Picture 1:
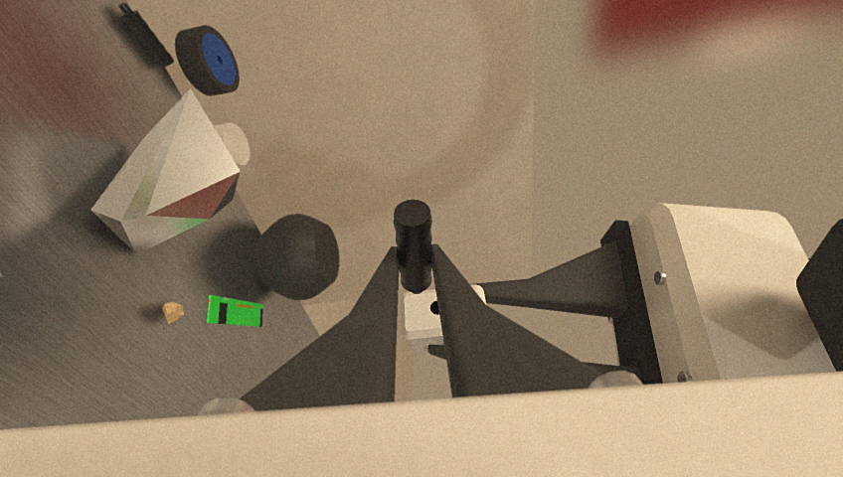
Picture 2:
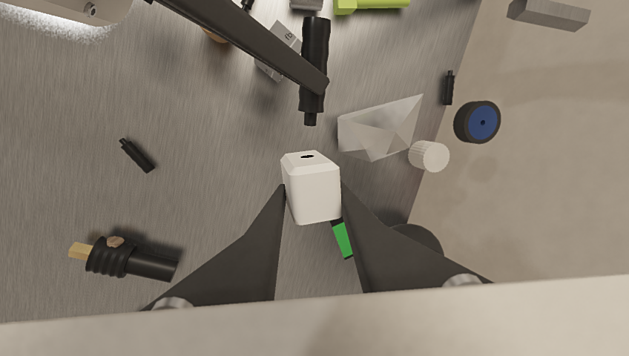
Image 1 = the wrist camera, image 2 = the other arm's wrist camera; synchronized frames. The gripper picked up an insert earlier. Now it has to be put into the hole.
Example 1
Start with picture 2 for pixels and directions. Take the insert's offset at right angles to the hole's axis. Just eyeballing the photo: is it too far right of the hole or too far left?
It's too far right.
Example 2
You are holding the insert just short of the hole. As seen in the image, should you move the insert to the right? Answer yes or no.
No
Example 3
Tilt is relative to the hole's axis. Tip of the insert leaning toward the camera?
No
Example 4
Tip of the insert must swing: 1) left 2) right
2
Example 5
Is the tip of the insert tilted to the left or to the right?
The tip is tilted to the left.
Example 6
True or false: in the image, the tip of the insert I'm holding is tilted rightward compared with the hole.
False
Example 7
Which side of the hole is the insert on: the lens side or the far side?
the far side
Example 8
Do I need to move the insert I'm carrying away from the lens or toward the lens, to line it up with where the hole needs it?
I need to move it toward the lens.
